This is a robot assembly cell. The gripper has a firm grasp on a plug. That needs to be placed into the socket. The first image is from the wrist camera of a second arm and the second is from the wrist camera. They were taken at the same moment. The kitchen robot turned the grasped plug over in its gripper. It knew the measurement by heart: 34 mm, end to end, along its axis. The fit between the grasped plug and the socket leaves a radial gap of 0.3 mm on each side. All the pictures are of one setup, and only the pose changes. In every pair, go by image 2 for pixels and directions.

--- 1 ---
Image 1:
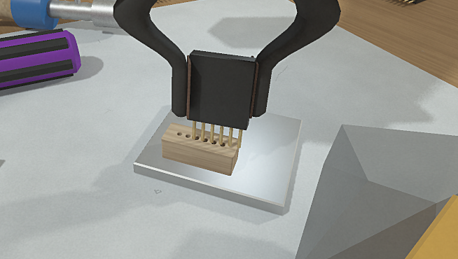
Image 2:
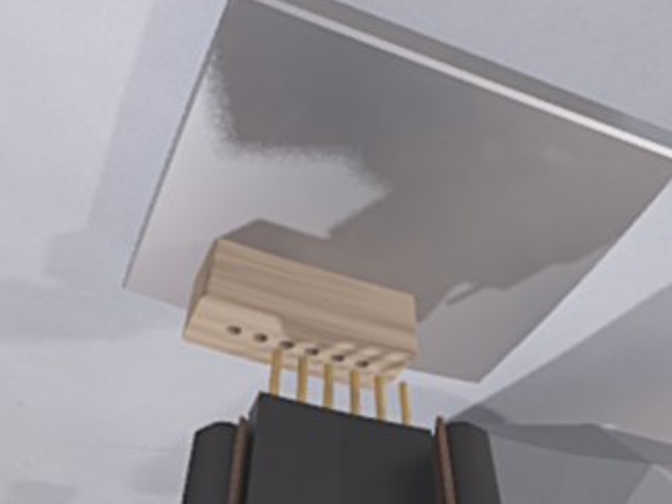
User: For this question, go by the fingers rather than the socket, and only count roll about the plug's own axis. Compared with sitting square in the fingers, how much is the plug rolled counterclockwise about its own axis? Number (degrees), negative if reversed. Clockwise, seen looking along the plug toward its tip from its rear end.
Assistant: -21
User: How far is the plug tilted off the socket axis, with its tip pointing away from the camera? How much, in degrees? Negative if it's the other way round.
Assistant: 9
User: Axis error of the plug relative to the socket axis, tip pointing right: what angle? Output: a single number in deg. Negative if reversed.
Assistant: -1
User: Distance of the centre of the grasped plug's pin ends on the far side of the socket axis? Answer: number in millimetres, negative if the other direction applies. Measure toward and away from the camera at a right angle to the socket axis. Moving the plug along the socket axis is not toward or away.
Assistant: 3.1

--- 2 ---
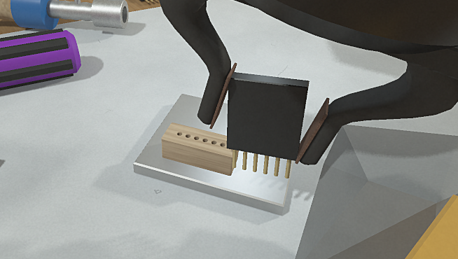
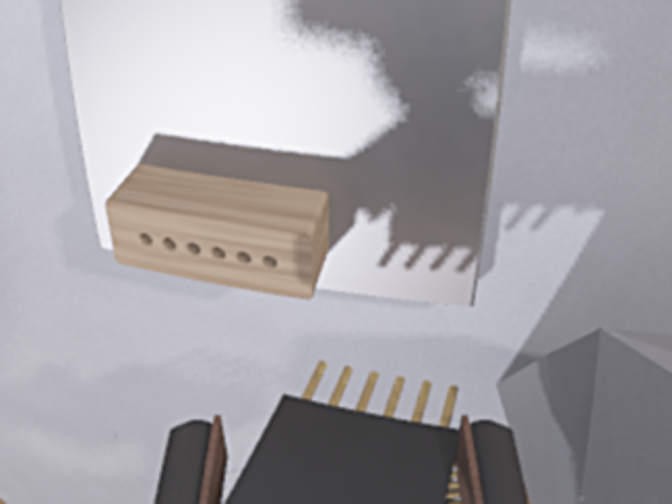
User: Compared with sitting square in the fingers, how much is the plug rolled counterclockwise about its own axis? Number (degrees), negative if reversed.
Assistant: -1
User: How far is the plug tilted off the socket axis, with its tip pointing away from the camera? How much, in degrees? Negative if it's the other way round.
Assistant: 3
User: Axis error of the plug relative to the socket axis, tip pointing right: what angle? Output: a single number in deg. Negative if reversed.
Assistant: 6
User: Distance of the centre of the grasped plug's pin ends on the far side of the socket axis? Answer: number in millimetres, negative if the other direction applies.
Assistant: 6.1

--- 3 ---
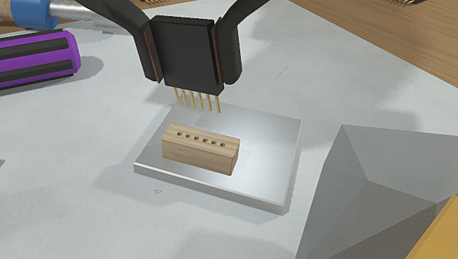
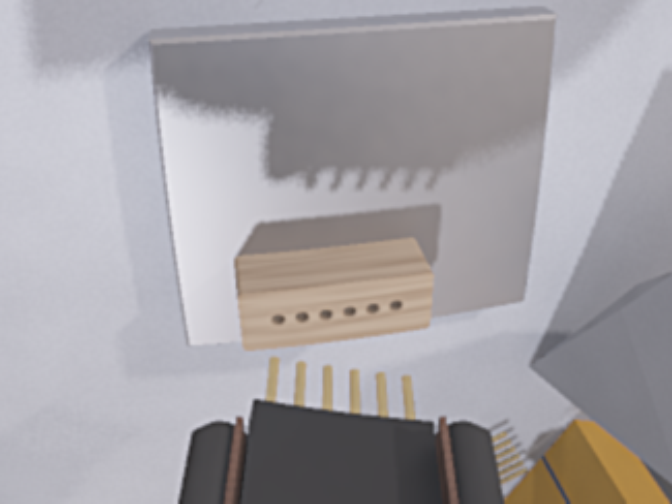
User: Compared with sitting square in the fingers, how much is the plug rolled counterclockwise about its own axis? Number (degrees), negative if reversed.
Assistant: -12
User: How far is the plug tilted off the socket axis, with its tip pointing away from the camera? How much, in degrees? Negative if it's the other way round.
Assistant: -2
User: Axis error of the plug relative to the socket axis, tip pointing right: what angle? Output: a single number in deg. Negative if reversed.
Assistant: 11
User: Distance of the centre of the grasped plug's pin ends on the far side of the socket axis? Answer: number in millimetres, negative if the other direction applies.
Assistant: -1.9

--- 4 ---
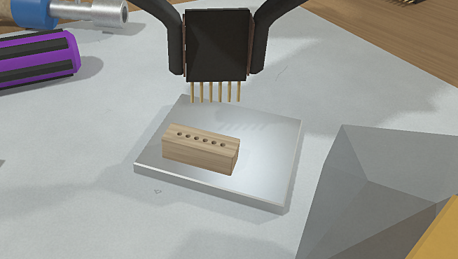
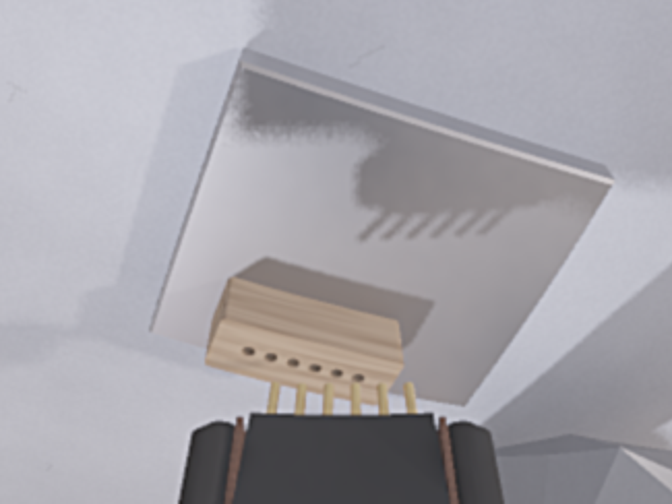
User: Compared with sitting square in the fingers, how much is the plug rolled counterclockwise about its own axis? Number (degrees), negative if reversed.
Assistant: 0
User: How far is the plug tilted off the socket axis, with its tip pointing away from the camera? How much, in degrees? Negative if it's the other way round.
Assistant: 13
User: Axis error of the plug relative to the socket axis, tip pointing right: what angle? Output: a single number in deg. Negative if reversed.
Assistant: 2
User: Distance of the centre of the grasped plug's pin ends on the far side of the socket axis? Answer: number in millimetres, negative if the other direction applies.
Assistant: -8.4
